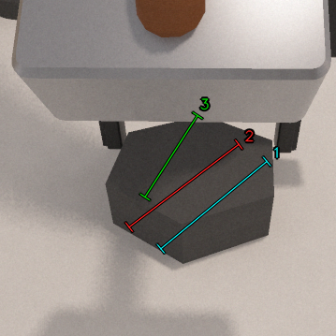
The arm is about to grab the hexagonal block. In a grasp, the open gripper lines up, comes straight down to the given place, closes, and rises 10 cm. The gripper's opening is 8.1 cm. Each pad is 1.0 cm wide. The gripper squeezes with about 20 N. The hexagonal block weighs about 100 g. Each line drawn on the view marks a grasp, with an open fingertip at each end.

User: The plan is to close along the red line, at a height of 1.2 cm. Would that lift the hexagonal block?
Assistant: Yes
